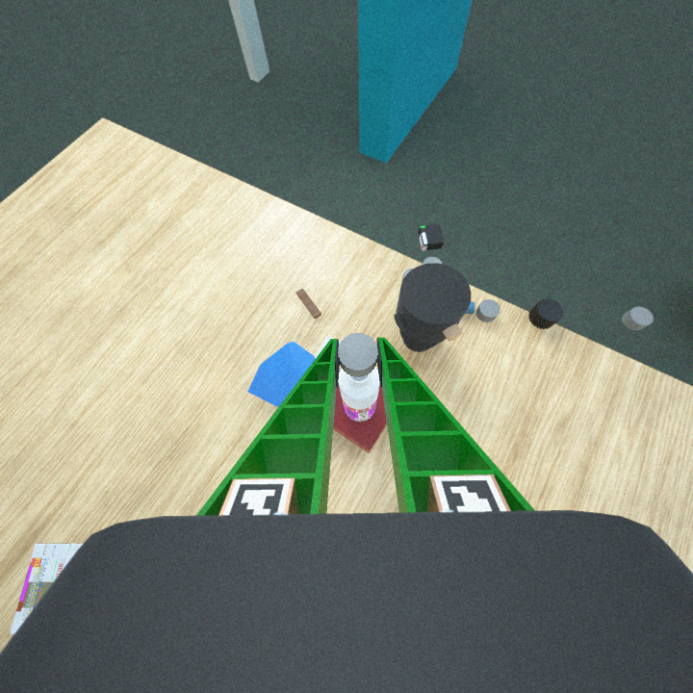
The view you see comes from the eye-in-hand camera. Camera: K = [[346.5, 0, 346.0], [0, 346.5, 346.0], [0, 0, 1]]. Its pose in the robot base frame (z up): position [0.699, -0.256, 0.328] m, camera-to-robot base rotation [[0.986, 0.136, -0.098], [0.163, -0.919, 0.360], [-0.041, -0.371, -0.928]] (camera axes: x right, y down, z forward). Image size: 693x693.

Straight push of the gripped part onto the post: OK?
Yes. It's lined up and straight, so guide it straight on.
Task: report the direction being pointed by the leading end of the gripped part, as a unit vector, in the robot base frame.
[0.00, 0.00, -1.00]
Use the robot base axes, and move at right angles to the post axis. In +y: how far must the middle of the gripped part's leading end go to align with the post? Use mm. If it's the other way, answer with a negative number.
-0.1
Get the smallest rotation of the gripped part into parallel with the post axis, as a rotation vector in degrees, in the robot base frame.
[0, 0, 0]
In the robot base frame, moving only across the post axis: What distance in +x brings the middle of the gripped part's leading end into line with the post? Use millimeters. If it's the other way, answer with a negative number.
+0.3
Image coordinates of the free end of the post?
x=359, y=371
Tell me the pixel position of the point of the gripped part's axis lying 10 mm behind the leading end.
x=357, y=352
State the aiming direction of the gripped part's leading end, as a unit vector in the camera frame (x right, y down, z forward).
[0.04, 0.37, 0.93]
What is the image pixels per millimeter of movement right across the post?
1.7
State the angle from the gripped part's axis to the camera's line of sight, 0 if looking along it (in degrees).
19.7 degrees
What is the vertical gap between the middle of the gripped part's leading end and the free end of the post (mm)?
22.4 mm
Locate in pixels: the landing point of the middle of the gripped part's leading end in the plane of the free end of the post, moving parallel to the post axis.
x=358, y=371
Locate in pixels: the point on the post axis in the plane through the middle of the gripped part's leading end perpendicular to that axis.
x=358, y=359
